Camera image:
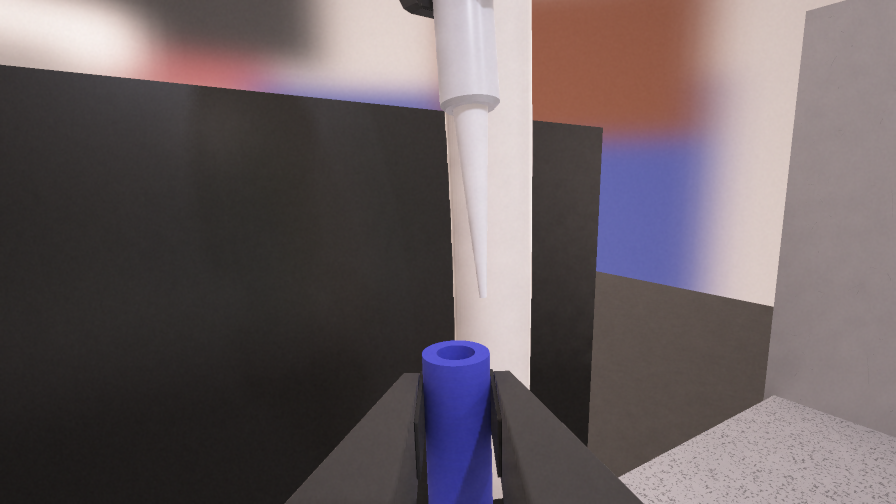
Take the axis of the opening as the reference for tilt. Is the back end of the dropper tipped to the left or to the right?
left
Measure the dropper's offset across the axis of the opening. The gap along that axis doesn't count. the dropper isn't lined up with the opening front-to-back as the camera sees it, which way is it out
forward, toward the camera
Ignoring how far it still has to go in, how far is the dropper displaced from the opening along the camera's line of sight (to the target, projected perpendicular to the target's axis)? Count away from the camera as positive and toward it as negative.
-2.5 mm
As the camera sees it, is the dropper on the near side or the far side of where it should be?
the near side
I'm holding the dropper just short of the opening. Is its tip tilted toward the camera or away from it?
Toward the camera.
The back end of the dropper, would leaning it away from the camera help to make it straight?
No
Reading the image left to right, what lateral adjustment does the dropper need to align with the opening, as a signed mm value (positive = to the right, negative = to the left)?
-6.0 mm
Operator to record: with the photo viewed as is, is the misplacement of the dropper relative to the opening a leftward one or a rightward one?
Rightward
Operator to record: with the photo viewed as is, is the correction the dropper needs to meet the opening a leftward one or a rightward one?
Leftward
